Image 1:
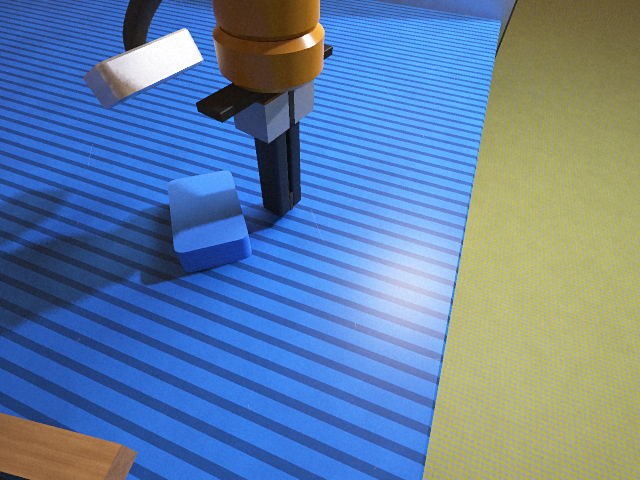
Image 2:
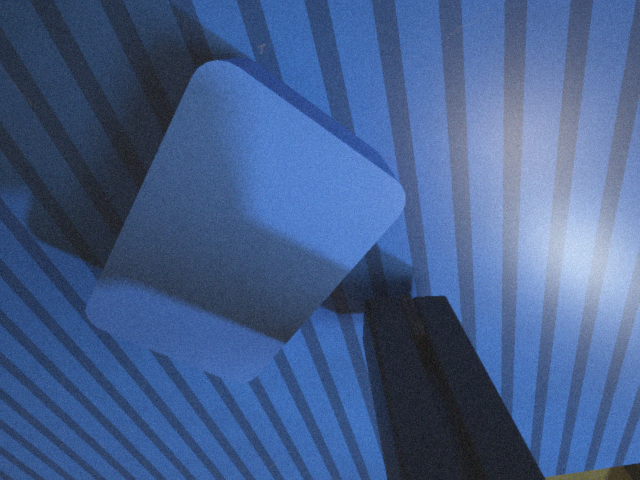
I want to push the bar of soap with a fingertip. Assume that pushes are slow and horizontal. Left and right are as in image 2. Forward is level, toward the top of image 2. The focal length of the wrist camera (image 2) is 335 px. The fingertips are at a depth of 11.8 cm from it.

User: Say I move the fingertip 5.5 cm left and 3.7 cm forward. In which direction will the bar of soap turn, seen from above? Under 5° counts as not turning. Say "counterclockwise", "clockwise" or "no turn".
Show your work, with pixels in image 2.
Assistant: The push goes from [402, 317] to [231, 226].
In image 2, it goes mostly left.
The center of mass is at [240, 240]. Projected to the push's height, it's at [243, 233].
The push's line passes through the center of mass.
Pushing left, through the center of mass, slides it with almost no turn.
Answer: no turn
